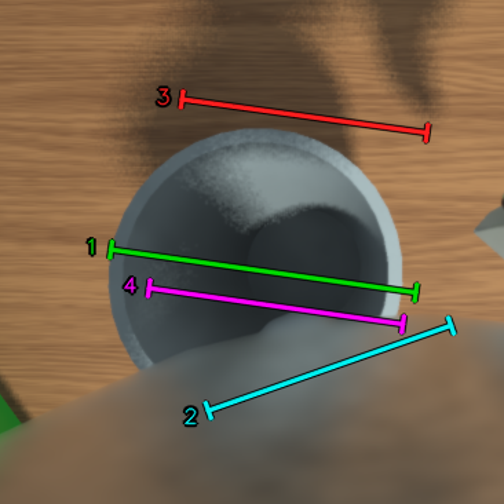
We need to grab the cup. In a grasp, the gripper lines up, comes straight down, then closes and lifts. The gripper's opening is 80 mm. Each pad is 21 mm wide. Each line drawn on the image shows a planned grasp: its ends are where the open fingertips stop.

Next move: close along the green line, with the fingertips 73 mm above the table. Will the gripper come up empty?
No.
